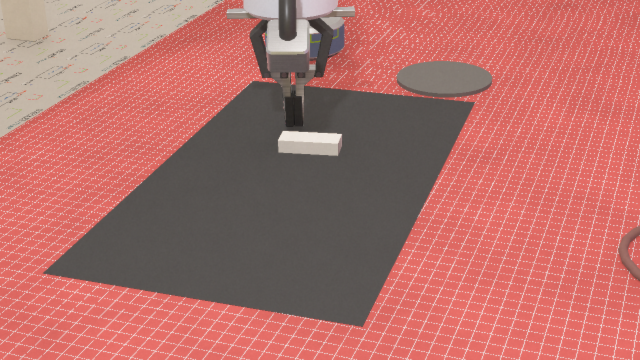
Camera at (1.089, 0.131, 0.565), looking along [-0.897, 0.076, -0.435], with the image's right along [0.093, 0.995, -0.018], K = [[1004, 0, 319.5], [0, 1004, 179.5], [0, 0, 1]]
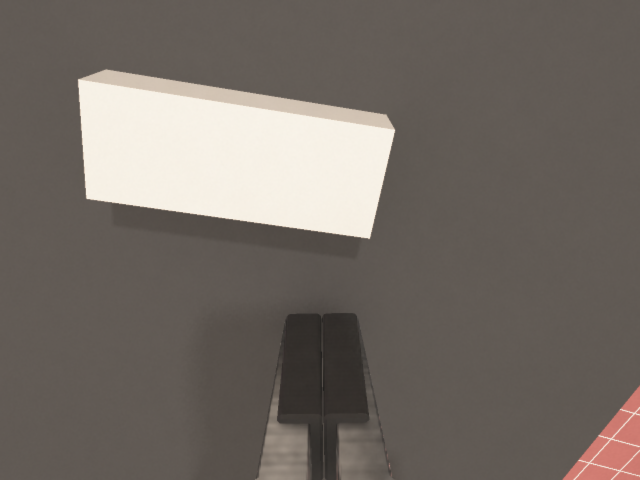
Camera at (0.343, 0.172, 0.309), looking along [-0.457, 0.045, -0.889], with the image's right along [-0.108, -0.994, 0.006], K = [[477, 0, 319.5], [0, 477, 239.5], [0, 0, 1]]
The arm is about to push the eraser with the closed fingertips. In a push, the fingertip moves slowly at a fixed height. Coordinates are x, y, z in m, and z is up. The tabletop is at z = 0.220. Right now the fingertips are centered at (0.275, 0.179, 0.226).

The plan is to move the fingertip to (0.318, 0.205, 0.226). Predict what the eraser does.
It slides, and turns clockwise by about 20° (seen from above).

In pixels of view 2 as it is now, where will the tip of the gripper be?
(152, 166)

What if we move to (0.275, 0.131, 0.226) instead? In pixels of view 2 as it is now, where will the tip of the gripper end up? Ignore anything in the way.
(542, 323)
